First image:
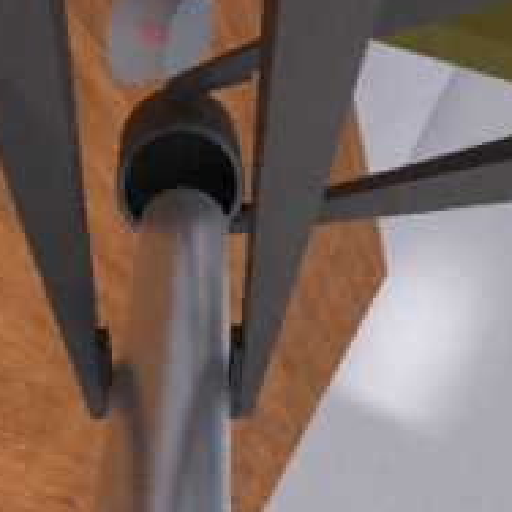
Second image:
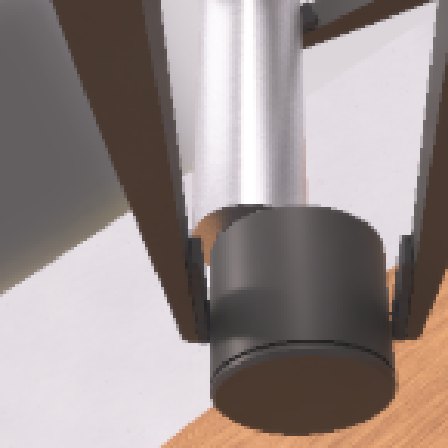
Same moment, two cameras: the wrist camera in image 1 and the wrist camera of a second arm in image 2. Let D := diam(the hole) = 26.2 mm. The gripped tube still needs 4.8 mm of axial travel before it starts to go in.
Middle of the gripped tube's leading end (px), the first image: (182, 231)
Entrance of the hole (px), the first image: (180, 188)
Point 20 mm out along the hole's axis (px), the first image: (182, 223)
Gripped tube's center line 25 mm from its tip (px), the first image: (178, 280)
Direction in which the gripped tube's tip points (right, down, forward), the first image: [0.08, -0.61, 0.79]
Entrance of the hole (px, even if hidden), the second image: (297, 256)
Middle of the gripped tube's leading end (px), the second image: (250, 241)
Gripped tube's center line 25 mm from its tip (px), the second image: (250, 136)
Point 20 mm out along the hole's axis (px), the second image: (293, 164)
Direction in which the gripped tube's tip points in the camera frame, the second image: [0.02, 0.86, -0.51]
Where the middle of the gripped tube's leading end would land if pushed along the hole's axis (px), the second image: (250, 264)
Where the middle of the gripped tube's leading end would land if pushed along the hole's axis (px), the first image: (182, 222)
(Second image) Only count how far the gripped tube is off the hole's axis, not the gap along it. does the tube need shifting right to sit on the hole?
yes
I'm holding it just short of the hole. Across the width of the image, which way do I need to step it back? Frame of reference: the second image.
To the right.
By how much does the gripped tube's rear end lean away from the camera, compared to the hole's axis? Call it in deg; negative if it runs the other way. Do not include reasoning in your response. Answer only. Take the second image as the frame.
+3
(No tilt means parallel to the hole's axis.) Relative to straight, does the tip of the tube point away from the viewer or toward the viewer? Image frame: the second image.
toward
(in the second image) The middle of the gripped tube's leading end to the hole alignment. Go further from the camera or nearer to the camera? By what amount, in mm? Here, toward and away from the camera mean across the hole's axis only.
Nearer, 2.0 mm
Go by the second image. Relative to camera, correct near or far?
Near
